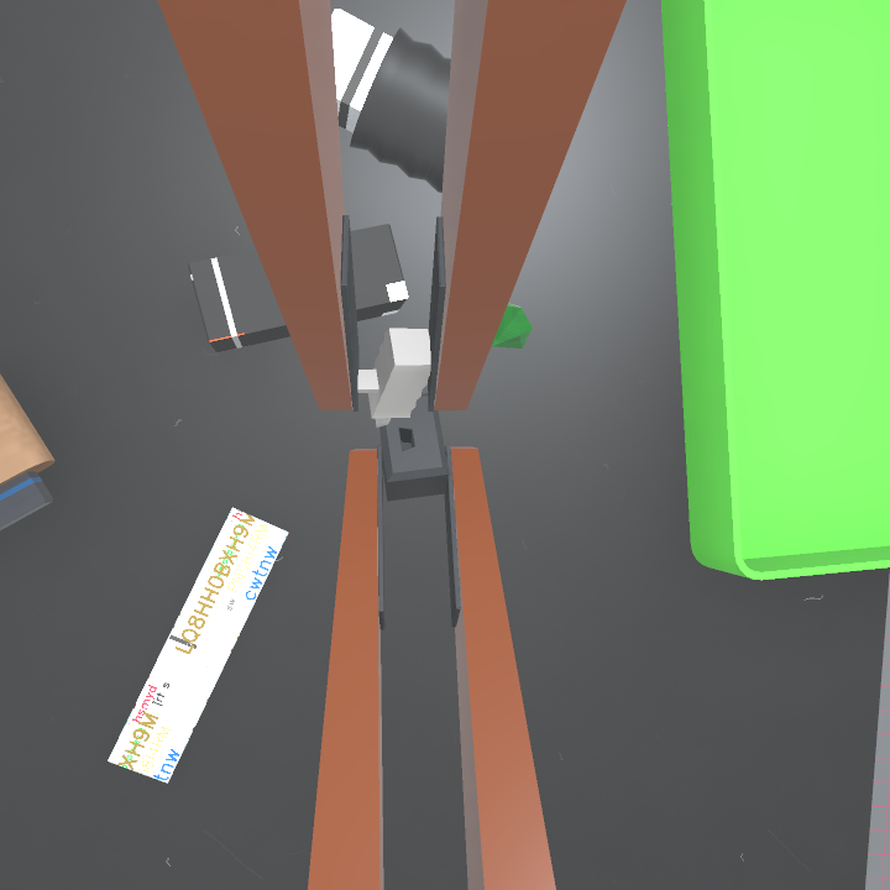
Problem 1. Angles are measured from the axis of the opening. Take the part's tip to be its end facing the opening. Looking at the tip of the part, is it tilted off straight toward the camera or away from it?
Toward
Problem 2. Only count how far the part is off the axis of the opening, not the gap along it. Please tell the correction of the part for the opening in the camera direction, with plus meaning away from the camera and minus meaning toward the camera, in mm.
-1.6 mm
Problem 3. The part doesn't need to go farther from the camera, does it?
No, it doesn't.
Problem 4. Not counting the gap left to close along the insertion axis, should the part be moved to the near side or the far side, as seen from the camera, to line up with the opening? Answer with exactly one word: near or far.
near
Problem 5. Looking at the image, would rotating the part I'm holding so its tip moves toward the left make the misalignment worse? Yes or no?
Yes
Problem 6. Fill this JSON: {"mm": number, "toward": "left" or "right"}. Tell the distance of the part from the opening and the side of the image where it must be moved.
{"mm": 6.6, "toward": "right"}
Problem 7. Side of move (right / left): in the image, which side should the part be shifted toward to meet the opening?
Right
